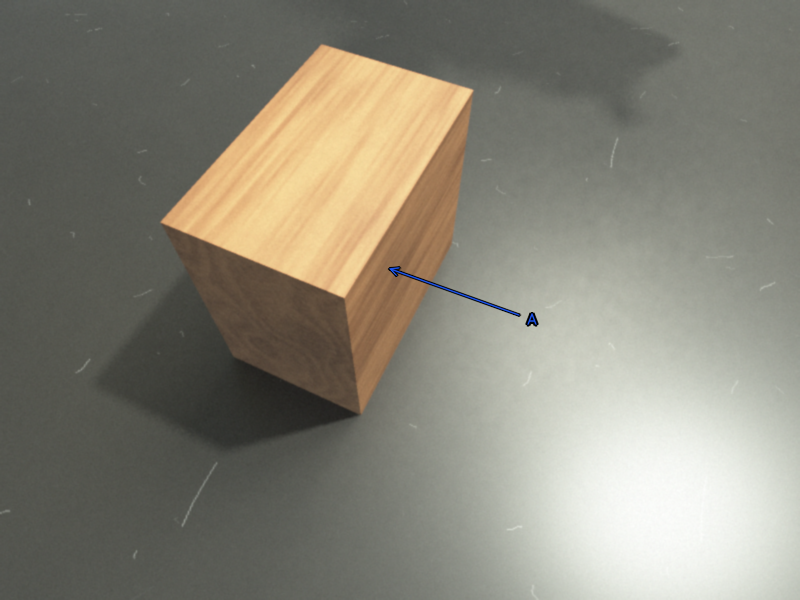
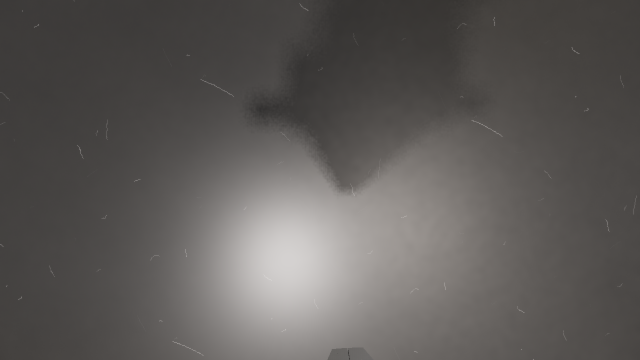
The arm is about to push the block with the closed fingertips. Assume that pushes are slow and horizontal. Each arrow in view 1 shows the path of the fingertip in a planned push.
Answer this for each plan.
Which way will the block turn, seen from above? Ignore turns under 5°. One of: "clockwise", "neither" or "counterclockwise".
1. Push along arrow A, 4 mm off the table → counterclockwise
